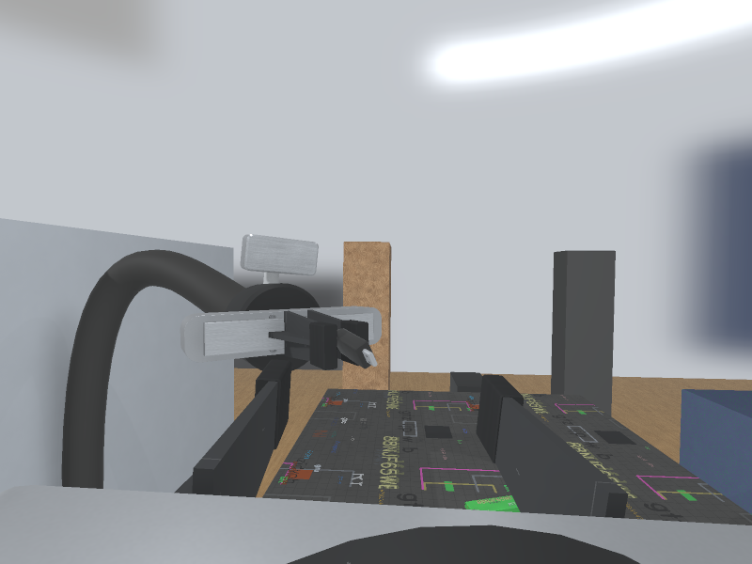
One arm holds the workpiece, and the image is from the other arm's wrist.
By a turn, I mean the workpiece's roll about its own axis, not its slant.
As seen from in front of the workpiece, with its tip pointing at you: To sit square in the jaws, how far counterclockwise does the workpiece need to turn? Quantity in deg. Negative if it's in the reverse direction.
-28.6

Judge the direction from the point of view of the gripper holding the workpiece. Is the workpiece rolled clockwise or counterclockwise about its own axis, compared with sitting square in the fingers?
clockwise

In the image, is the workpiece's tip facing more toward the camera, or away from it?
toward

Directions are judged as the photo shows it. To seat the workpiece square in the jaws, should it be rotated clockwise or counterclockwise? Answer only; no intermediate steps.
clockwise

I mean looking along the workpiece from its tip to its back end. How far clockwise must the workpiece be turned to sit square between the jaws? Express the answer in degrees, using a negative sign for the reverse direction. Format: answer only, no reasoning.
28.6
